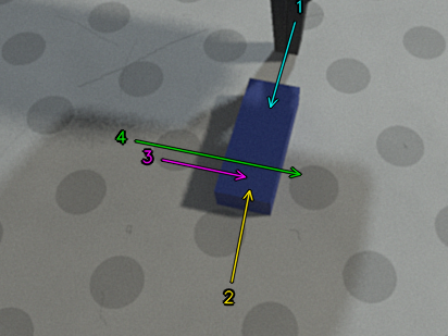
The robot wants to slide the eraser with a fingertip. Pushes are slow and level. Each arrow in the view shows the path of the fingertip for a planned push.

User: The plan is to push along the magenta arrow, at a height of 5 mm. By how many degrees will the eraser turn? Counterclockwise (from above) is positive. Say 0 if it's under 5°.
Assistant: 24
